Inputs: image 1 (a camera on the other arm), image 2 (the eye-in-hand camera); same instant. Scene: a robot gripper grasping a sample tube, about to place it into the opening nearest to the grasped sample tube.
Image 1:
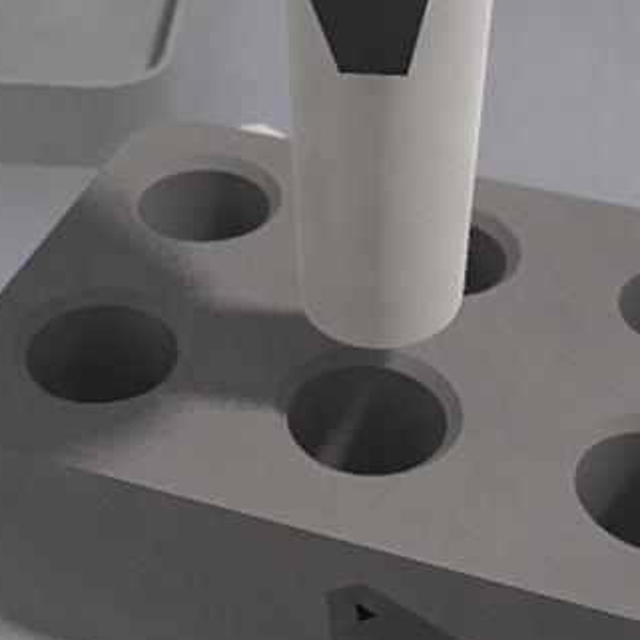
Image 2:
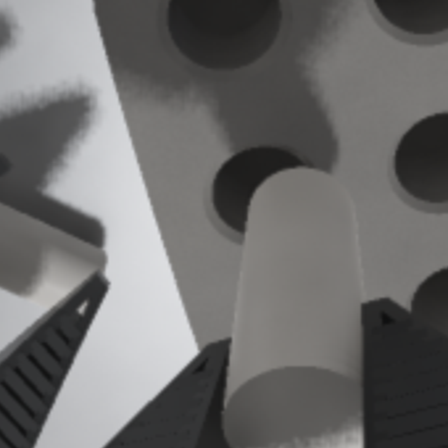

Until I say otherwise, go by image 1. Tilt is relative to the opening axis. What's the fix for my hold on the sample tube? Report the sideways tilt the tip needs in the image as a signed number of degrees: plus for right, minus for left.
-4.1°

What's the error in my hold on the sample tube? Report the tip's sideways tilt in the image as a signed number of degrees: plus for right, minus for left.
4.1°

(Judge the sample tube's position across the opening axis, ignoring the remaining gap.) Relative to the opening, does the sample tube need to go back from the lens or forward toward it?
Forward toward the lens, 8 mm.

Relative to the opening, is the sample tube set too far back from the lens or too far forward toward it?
Too far back from the lens, 8 mm.

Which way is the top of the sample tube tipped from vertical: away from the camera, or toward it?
toward

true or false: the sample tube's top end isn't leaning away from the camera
true
